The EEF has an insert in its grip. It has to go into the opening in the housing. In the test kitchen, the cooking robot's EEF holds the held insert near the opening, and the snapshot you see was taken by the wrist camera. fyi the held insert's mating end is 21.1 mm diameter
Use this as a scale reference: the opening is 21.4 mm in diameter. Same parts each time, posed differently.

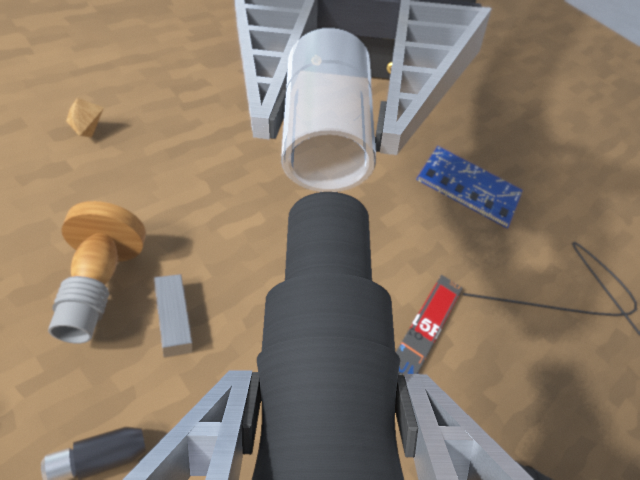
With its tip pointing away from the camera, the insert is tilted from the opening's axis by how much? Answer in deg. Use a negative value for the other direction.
0
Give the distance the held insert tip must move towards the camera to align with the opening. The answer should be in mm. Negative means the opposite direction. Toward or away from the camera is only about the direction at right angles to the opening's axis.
0
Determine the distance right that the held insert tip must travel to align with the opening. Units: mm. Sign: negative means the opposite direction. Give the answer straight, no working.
0
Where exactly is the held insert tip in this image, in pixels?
(328, 215)
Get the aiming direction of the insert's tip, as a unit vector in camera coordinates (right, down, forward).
[0.01, -0.84, 0.54]

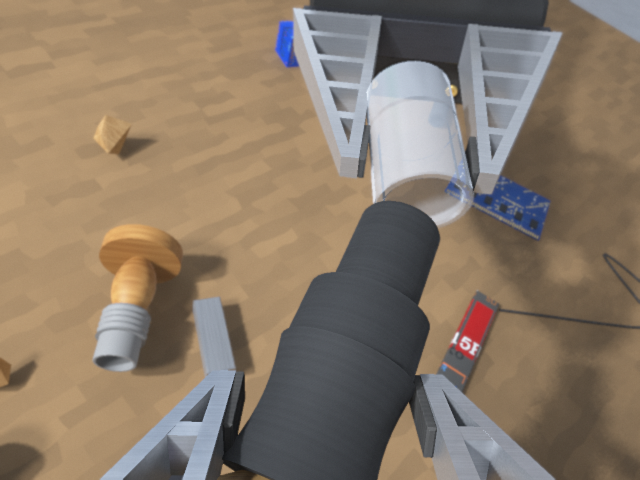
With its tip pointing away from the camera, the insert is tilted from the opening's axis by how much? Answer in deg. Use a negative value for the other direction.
+6
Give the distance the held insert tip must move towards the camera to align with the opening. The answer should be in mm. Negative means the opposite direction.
-3
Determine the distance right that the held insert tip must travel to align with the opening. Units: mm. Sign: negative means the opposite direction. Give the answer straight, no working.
+6
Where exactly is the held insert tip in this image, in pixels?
(401, 227)
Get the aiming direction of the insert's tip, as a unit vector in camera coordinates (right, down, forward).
[0.39, -0.77, 0.50]

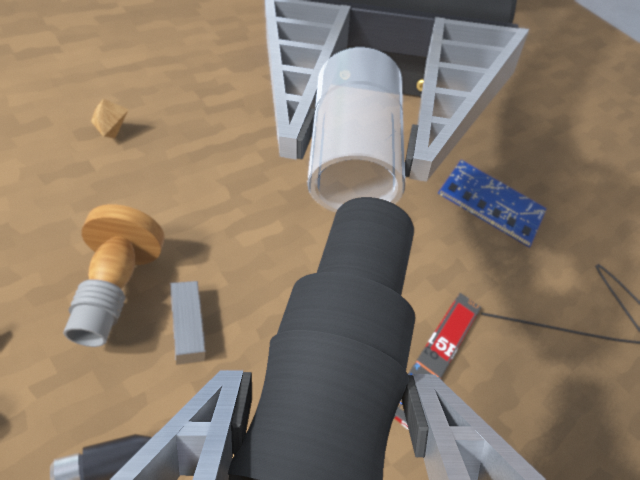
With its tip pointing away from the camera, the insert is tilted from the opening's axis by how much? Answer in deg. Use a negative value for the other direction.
+2
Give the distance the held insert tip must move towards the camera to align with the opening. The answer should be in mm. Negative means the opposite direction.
+1
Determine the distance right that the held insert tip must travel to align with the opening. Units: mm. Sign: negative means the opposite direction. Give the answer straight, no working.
-5
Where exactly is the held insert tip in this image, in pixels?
(374, 222)
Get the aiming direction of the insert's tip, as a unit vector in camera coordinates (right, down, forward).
[0.27, -0.80, 0.54]

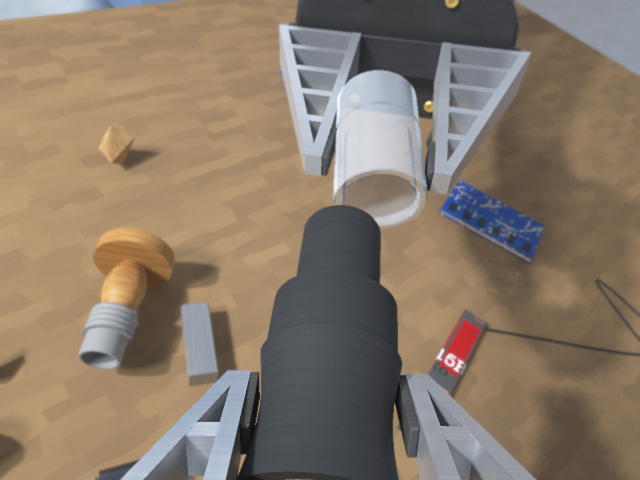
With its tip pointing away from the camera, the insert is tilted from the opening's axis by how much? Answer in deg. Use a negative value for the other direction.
+6
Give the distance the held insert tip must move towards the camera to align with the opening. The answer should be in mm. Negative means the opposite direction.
-1
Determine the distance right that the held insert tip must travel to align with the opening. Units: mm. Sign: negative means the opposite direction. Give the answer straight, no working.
+11
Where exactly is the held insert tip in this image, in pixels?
(342, 231)
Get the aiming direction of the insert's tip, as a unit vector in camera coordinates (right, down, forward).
[0.10, -0.74, 0.67]

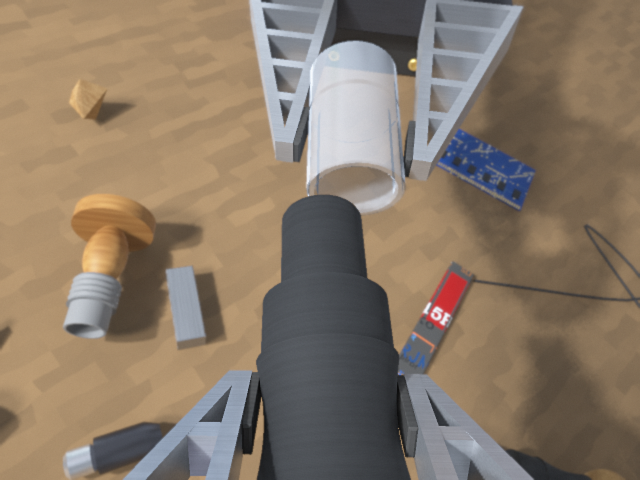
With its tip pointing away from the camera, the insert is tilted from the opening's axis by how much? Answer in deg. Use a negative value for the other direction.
+7
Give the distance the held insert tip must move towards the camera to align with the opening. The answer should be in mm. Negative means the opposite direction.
+1
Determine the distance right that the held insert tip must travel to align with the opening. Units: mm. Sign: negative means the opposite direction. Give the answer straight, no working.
+9
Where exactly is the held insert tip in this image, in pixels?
(321, 218)
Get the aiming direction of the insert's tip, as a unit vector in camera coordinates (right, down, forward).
[-0.03, -0.82, 0.57]

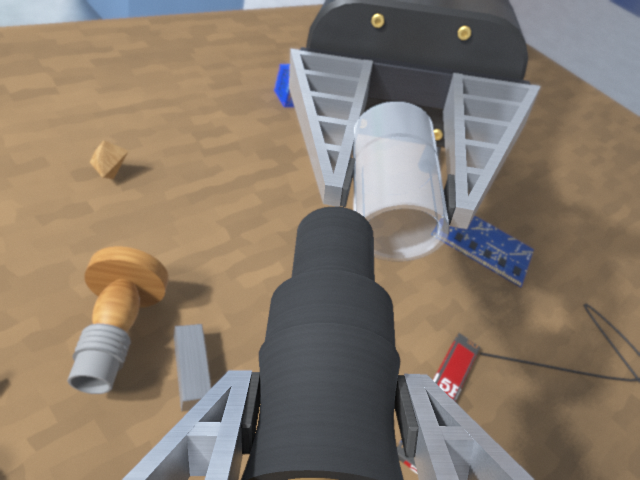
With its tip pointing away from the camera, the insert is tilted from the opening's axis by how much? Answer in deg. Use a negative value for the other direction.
+6
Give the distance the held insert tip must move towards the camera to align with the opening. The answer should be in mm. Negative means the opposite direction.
-5
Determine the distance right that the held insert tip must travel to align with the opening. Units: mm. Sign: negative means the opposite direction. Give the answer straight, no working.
+18
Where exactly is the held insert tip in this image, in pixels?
(335, 232)
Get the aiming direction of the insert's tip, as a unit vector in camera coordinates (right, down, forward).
[0.06, -0.73, 0.68]

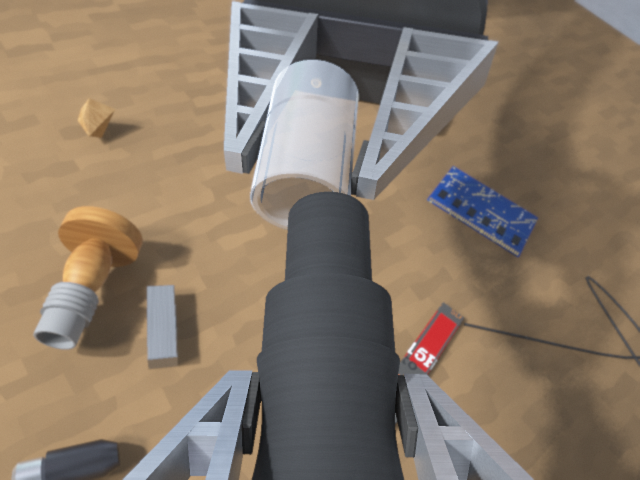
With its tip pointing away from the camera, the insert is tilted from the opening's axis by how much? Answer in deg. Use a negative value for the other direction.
0
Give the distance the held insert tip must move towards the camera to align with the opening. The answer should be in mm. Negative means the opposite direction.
-1
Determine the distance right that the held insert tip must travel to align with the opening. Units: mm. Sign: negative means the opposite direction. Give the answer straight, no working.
-8
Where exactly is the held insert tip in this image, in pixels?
(328, 215)
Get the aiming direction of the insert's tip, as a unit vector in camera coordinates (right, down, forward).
[0.01, -0.84, 0.54]
